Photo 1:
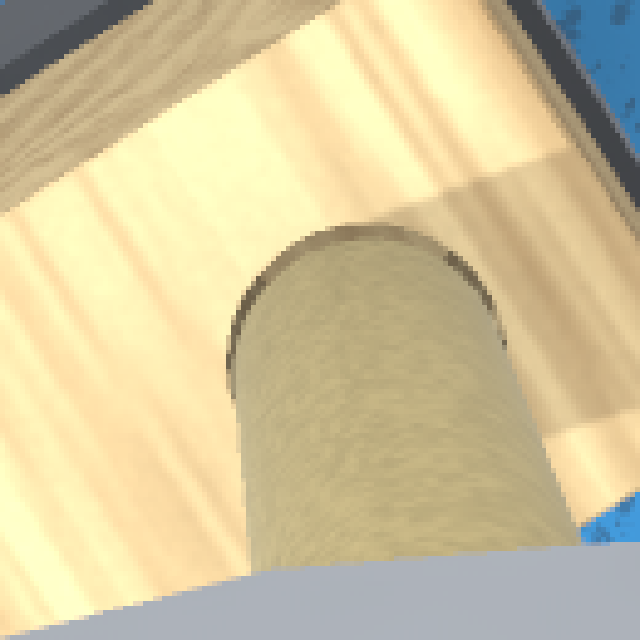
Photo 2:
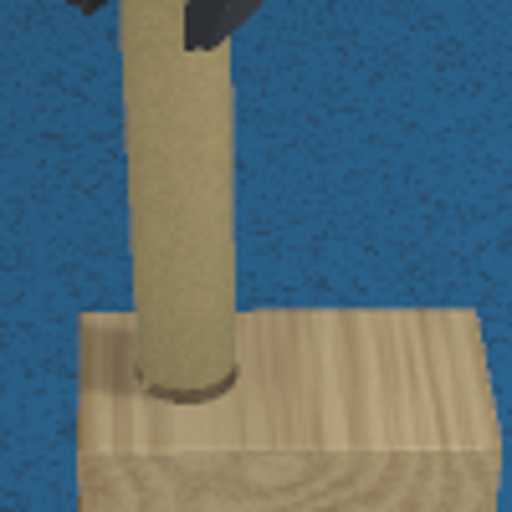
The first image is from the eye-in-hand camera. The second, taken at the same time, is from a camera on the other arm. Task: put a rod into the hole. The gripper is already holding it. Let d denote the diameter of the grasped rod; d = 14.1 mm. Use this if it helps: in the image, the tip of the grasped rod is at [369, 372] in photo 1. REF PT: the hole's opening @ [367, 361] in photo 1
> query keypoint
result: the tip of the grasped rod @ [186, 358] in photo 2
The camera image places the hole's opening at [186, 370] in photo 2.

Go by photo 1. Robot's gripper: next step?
It's lined up and straight, so slide it straight in.
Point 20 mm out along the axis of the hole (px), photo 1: [384, 494]
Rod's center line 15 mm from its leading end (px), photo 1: [392, 470]
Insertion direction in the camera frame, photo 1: [0.01, -0.05, 1.00]
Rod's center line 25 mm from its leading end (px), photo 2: [181, 215]
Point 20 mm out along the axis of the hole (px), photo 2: [187, 259]
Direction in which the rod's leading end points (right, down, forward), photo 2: [0.05, 0.79, 0.61]
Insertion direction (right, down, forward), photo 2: [0.02, 0.78, 0.62]
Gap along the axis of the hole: 2.3 mm
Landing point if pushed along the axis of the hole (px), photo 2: [186, 370]
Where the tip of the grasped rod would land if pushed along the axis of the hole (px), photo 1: [367, 359]
